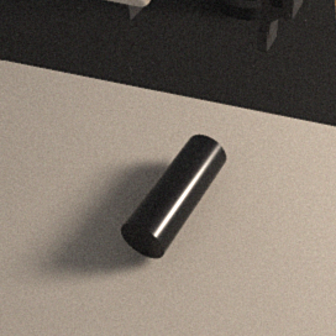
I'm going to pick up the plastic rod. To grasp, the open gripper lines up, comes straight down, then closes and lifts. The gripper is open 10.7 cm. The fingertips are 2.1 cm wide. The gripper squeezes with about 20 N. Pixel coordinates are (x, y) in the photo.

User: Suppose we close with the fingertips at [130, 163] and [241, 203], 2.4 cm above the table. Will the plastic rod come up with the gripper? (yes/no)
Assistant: yes
